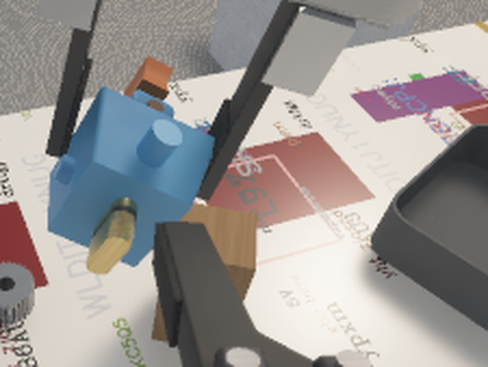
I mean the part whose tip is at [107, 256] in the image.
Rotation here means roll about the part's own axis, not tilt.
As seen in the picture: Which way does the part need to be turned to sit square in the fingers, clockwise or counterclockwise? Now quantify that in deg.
11° counterclockwise

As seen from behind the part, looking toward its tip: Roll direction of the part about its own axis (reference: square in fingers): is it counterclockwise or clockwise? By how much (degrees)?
11° counterclockwise

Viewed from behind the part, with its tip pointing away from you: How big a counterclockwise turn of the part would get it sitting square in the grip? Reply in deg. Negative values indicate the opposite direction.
-11

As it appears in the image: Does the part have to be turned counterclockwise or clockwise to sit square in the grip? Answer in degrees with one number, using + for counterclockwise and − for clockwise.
11
